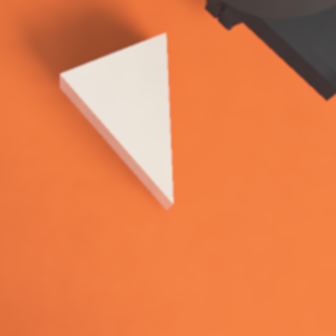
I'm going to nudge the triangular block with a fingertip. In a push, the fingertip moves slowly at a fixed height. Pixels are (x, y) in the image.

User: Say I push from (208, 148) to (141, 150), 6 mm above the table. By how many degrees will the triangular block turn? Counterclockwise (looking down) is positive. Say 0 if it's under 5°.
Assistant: -33
